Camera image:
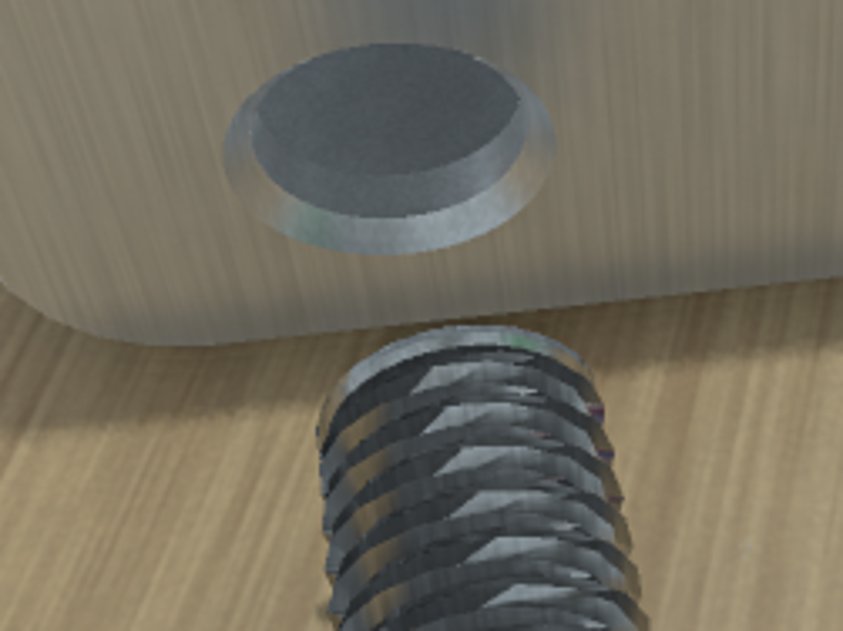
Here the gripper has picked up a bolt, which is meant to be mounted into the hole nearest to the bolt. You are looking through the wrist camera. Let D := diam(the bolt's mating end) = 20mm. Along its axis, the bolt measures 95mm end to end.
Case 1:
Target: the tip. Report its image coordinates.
[457, 408]
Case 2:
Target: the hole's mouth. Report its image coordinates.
[390, 154]
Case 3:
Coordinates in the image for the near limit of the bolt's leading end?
[454, 326]
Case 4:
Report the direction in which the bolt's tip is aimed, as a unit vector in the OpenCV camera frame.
[-0.15, -0.62, 0.77]
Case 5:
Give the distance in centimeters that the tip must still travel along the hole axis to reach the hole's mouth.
1.9 cm
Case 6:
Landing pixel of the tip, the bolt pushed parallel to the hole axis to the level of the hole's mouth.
[445, 187]
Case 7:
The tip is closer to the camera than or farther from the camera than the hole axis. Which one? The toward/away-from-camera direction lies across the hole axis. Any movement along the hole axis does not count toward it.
Farther
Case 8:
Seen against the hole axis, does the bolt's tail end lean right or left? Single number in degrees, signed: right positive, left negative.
4
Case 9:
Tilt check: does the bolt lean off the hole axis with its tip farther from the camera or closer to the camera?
Farther
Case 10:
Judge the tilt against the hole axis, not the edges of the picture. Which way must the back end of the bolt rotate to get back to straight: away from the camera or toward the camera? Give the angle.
Away from the camera, 3°
